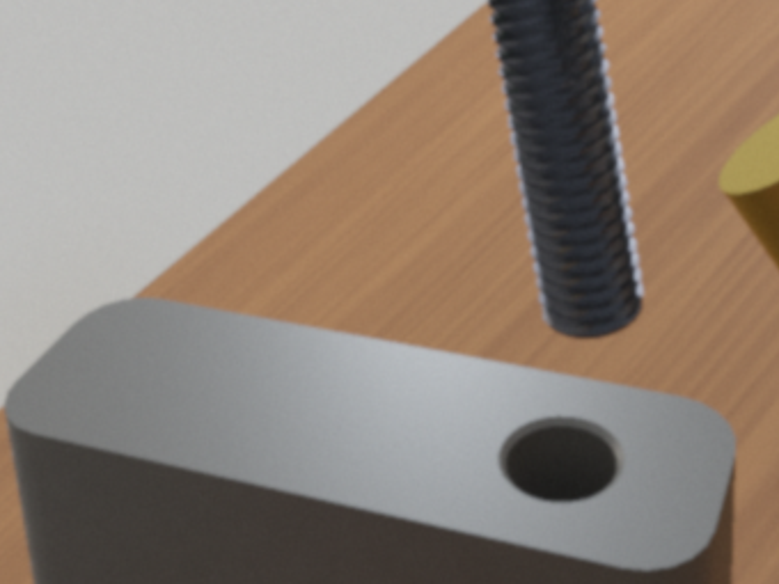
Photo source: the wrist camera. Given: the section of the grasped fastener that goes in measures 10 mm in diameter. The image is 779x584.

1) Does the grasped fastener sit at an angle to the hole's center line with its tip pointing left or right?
right
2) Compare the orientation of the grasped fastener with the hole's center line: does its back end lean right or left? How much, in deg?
8° left
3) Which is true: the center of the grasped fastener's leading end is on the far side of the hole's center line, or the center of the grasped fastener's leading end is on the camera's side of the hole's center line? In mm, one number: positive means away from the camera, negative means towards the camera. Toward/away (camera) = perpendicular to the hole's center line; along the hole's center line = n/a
-0.5
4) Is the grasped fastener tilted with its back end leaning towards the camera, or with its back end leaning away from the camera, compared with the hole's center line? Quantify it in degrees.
0°
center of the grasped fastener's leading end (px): (593, 310)
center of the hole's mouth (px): (561, 457)
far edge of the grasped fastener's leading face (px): (592, 281)
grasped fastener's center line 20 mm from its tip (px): (563, 126)
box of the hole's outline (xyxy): [505, 420, 617, 497]
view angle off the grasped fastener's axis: 55°
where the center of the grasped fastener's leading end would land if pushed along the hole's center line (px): (595, 461)
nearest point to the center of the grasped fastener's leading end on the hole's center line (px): (558, 306)
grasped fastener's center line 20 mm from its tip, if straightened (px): (591, 124)
